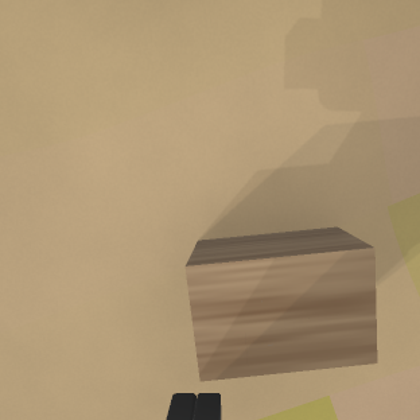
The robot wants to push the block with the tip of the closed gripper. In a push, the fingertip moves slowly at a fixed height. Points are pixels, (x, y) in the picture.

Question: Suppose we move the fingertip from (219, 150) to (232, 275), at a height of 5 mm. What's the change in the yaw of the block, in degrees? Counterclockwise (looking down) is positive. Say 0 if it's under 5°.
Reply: 23
